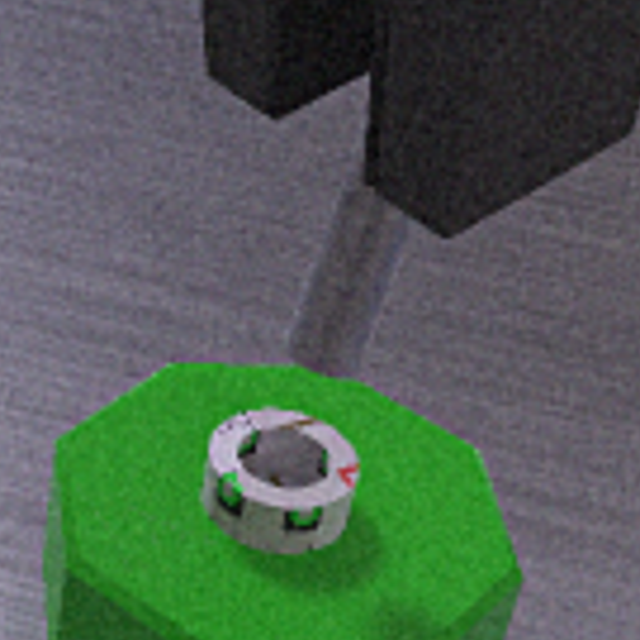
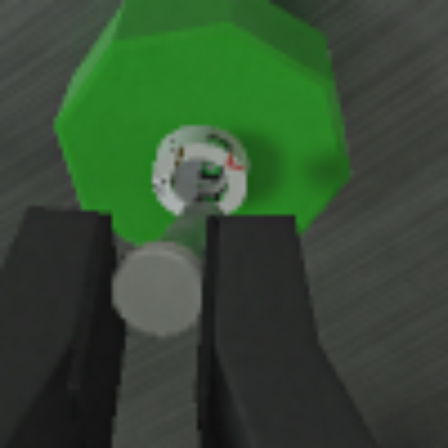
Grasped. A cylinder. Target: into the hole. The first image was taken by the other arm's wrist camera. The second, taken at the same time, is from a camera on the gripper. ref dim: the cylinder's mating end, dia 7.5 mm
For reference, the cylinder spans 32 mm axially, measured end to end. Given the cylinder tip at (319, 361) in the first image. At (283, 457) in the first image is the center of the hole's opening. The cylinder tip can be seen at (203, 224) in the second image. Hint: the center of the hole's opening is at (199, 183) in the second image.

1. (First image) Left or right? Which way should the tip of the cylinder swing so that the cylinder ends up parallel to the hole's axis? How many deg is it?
right, 8.5°
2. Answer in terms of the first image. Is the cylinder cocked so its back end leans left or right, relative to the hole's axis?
right
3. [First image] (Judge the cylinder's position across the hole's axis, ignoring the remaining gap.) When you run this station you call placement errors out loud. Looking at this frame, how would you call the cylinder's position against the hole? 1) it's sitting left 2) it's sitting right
2
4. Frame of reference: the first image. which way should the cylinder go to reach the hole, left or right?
left
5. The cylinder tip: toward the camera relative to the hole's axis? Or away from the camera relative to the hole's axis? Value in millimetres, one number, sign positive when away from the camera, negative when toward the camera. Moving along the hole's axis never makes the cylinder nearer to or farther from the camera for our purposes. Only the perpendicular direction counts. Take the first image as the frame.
-0.2
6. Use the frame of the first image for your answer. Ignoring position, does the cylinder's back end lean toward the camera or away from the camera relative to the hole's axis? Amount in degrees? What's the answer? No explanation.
away, 19.4°
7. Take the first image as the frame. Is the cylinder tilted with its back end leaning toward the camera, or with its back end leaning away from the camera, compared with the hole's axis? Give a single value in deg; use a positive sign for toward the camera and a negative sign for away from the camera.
-19.4
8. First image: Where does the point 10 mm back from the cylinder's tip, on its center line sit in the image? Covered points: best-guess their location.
(357, 262)
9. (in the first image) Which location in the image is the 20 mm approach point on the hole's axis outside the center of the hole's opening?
(317, 290)
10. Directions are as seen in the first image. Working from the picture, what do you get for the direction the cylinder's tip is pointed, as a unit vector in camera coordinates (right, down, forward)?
[-0.28, 0.89, 0.35]
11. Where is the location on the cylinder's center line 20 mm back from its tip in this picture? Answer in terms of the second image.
(177, 264)
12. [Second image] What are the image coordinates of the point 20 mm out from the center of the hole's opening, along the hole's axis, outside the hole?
(191, 260)
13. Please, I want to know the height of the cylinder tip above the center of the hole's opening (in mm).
12.3 mm
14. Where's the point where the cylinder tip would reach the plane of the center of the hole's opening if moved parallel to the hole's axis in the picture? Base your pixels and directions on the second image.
(207, 179)
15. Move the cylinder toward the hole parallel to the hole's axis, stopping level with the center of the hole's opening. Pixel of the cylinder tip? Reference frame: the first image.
(298, 461)
